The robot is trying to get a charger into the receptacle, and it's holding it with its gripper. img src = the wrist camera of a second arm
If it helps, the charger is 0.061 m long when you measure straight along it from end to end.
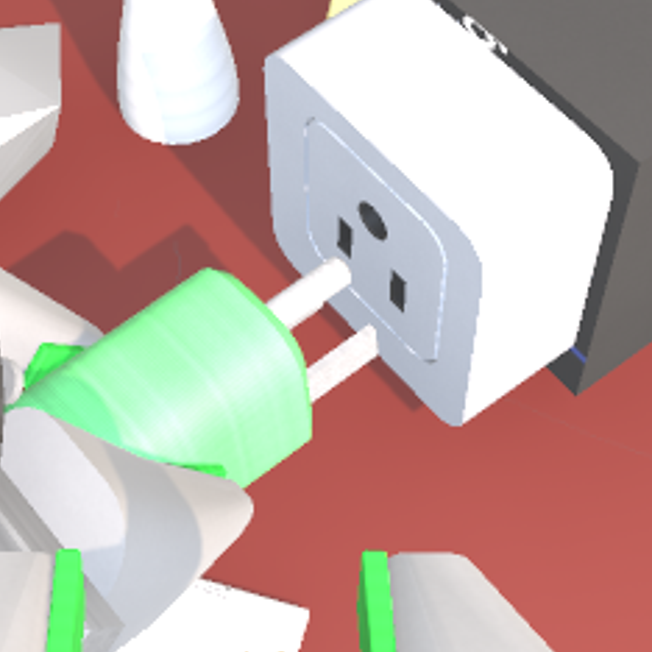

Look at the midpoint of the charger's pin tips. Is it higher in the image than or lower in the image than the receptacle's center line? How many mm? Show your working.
Leading end at x=345, y=292, receptacle at x=371, y=244
Gap along the axis ≈ 7.2 mm
Pushed straight in, it lands at x=383, y=267
Its miss has a component of 25.6 px toward the bottom of the picture
Scale that way ≈ 6.68 px/mm
Offset = 25.6 / 6.68 = 3.8 mm
Answer: 3.8 mm lower
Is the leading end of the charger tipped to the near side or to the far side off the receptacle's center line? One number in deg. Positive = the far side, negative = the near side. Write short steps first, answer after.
If it were straight, the charger would be seen about 69° from end-on
It's seen about 69° from end-on
Its rear end leans 69 - 69 = 0°
Answer: 0
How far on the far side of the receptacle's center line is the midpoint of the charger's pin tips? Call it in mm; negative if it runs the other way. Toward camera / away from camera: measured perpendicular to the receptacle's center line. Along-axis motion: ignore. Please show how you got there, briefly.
Leading end at x=345, y=292, receptacle at x=371, y=244
Gap along the axis ≈ 7.2 mm
Pushed straight in, it lands at x=383, y=267
Its miss has a component of 3.1 px to the far side
Scale that way ≈ 2.58 px/mm
Offset = 3.1 / 2.58 = 1.2 mm
Answer: +1.2
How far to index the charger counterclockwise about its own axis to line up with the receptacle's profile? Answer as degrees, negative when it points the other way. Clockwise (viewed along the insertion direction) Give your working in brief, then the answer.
Across its leading end, its midline runs from x=315, y=265 to x=376, y=320
Matched to the receptacle, that would run from x=315, y=263 to x=376, y=323
So it's rolled about 5° counterclockwise
Answer: -5
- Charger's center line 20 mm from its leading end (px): x=240, y=367
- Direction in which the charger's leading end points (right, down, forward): [0.79, -0.56, 0.25]
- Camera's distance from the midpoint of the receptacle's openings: 23.1 cm
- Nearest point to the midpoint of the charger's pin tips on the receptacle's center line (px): x=333, y=269
